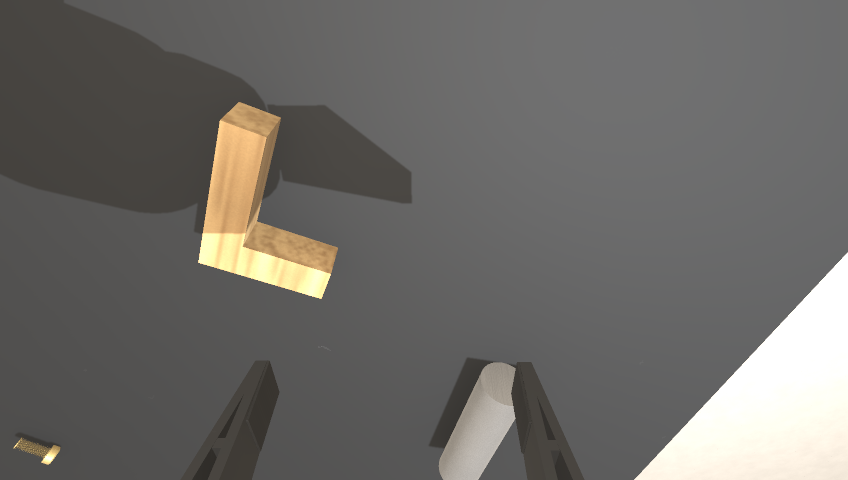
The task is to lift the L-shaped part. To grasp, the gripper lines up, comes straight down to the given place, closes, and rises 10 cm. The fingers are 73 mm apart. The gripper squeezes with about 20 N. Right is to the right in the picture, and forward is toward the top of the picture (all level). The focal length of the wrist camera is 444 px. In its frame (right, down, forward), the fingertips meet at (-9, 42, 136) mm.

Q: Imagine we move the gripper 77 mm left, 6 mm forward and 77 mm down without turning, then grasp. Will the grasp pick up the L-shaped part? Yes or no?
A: Yes

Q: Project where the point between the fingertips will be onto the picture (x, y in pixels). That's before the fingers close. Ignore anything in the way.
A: (230, 221)

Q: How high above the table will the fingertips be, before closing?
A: 14 mm
